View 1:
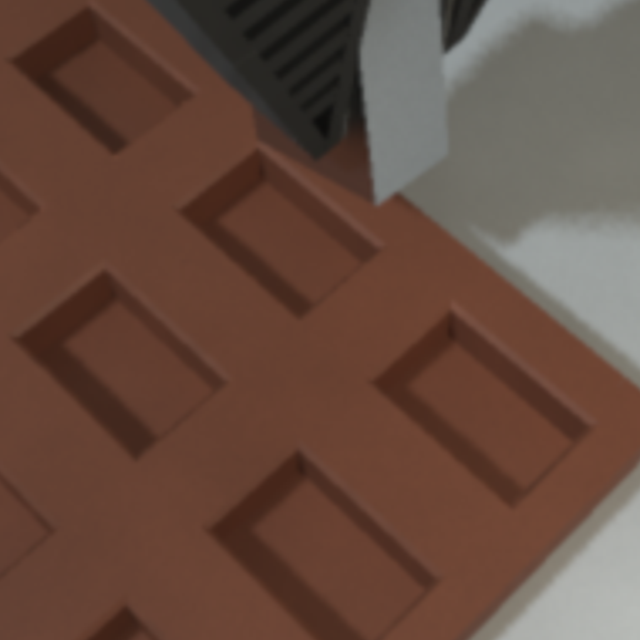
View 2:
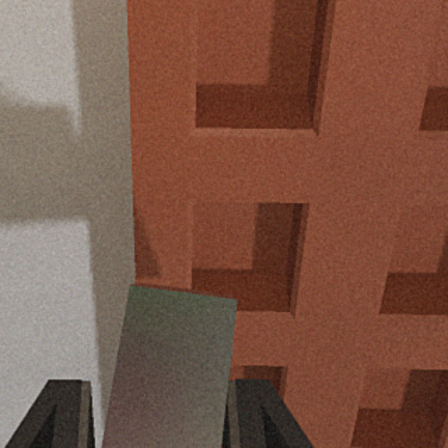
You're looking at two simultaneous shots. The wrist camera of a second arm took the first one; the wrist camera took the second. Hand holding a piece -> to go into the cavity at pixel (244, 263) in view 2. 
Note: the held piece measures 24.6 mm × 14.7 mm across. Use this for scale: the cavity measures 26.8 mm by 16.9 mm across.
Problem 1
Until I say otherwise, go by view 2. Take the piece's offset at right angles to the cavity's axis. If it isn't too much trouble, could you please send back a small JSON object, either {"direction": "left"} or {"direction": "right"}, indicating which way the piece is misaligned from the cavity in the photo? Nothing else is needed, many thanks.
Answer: {"direction": "left"}
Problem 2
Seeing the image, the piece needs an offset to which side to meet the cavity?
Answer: The right
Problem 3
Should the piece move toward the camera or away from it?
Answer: away
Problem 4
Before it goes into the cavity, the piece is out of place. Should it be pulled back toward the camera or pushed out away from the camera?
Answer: Pushed out
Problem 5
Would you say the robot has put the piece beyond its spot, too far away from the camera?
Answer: No
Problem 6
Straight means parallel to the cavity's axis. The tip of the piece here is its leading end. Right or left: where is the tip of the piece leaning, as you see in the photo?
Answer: right
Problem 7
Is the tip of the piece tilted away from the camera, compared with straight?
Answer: No
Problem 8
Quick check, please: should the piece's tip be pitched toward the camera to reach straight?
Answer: No
